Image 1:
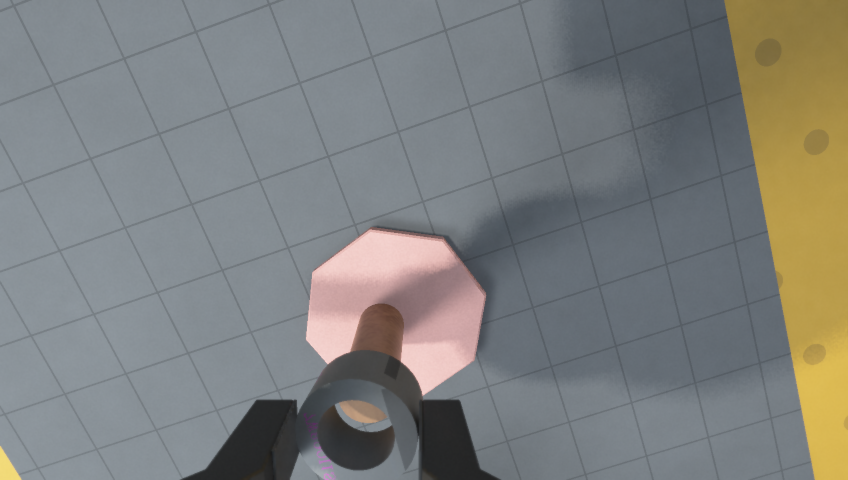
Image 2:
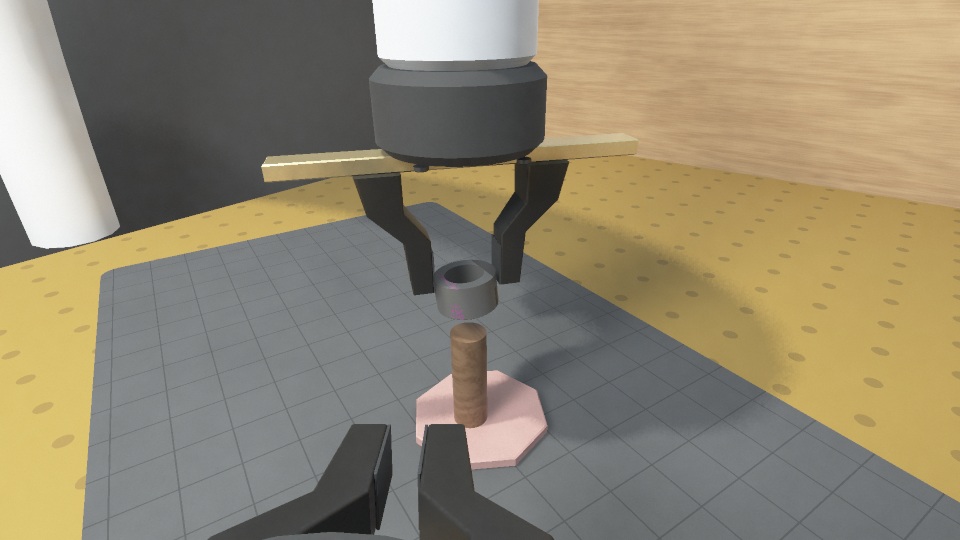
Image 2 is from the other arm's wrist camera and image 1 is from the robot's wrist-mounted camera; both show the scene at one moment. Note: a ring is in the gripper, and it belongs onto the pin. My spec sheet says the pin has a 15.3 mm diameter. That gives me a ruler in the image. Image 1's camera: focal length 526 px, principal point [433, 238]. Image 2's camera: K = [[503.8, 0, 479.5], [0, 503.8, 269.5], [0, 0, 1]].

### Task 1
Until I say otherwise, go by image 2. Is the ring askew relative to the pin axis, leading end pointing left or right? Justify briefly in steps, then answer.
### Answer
Leading end at [468, 303]
10 mm back along its center line: [465, 282]
If it were straight, that would be at [467, 282]
The difference has a component of 2.2 px left
At about 2.45 px/mm, that's 2.2 / 2.45 = 0.9 mm
Its back end leans asin(0.9 / 10) = 5° that way, so its leading end points right
Answer: Right

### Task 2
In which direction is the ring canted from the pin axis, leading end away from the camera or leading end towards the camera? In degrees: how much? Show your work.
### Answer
If it were straight, the ring would be seen about 59° from end-on
It's seen about 60° from end-on
Its back end leans 60 - 59 = 1° away from the camera, so its leading end points towards the camera
Answer: Towards, 1 deg

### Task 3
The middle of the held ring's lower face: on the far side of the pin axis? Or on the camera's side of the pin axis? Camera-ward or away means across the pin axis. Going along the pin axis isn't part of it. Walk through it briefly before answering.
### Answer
Image 2: leading end at [468, 303], pin at [468, 332]
Image 1: leading end at [368, 400], pin at [368, 396]
Let g be the gap along the axis, d the offset away from image 2's camera, and s the offset to the right in image 2
s ≈ 0.3 mm
In image 2 it looks 11.9 mm out along the axis: 0.83 g + 0.56 d = 11.9
In image 1 it looks 0.8 mm out along the axis: 0.52 g - 0.86 d + 0.01 s = 0.8
Solving: g = 10.6 mm, d = 5.5 mm
Answer: Far side

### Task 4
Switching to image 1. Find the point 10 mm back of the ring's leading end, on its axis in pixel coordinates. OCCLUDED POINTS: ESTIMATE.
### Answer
[359, 424]

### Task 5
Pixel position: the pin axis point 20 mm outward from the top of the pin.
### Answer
[358, 445]

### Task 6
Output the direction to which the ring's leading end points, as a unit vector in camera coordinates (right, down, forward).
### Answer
[0.07, -0.22, 0.97]

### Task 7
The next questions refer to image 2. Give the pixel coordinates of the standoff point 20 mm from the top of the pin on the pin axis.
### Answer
[467, 290]

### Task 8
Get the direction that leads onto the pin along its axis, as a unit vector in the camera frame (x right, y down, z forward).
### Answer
[0.01, 0.89, 0.45]

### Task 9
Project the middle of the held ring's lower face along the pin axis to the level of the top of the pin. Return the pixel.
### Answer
[468, 325]

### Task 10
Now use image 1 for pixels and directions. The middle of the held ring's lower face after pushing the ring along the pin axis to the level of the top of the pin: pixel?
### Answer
[372, 377]
